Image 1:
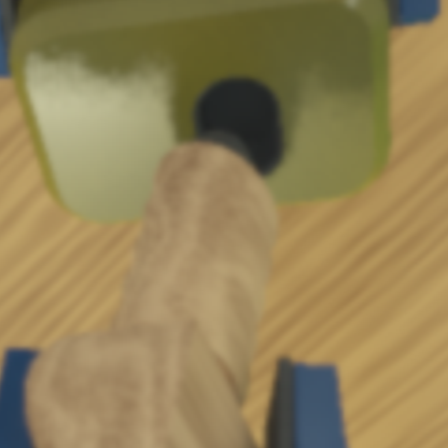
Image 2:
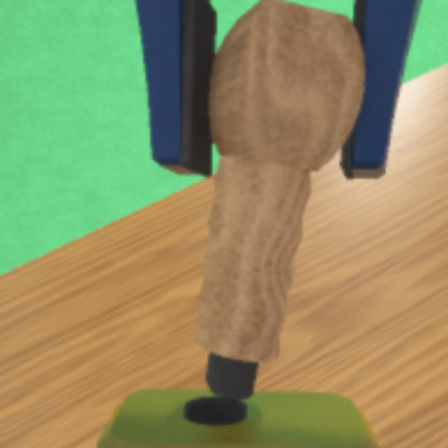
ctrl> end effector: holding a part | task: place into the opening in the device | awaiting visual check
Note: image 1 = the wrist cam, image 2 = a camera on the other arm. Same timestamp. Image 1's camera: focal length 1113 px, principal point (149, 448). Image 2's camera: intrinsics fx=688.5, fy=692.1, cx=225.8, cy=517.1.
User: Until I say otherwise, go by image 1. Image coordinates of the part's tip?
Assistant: (225, 170)

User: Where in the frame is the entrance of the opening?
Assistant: (239, 132)

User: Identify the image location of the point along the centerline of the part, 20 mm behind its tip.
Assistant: (193, 304)

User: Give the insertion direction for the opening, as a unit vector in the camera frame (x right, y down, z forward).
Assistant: [0.05, -0.79, 0.61]

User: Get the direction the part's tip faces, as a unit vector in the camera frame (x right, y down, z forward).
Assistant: [0.19, -0.79, 0.58]

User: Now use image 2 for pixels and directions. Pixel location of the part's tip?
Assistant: (228, 388)

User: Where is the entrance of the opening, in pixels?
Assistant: (215, 410)

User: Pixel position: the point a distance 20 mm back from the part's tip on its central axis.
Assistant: (251, 245)

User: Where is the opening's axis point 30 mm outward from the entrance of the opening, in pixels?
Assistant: (217, 182)

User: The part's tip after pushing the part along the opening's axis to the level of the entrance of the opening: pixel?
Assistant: (228, 404)

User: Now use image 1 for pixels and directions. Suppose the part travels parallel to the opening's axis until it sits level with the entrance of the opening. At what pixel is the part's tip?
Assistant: (225, 155)

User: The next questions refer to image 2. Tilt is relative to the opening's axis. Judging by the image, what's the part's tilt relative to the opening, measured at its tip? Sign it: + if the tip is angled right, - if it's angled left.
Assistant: -8.3°

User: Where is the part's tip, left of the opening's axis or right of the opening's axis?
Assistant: Right

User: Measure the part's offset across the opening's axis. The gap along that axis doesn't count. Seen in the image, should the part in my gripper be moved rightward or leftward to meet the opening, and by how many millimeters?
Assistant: Leftward, 1.8 mm

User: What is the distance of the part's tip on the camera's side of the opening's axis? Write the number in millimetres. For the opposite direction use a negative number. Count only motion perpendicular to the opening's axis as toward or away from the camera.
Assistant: -2.7

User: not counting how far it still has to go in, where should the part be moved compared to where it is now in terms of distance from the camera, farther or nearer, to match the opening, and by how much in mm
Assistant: nearer, 2.7 mm

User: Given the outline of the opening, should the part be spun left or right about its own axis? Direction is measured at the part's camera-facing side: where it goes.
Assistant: Left

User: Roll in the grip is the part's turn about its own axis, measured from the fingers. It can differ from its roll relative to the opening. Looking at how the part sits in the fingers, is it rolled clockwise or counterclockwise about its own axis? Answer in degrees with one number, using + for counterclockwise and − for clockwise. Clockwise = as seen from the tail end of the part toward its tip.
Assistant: 23.0
